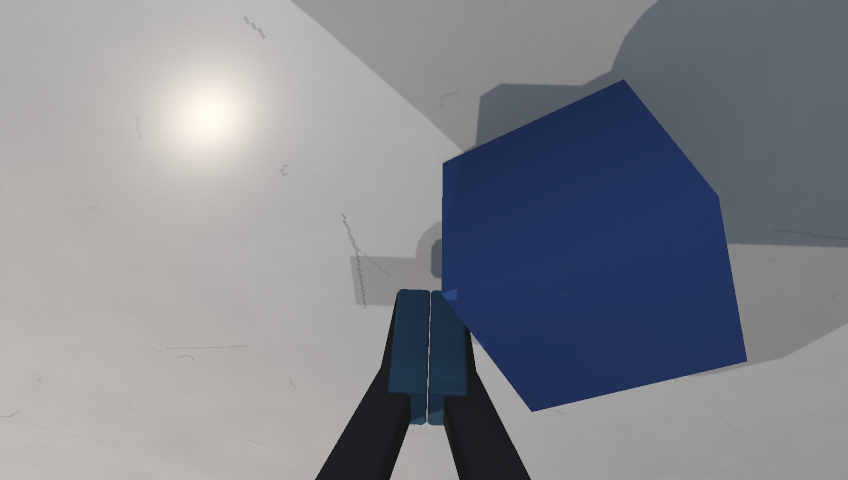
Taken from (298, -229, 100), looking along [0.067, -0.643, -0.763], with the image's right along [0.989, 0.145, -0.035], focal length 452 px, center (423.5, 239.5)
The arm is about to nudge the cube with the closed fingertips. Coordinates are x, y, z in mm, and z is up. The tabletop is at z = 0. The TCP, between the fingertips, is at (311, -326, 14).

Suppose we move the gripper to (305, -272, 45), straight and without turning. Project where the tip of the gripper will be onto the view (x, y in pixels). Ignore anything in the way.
(442, 227)

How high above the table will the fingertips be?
45 mm

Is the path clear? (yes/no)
no
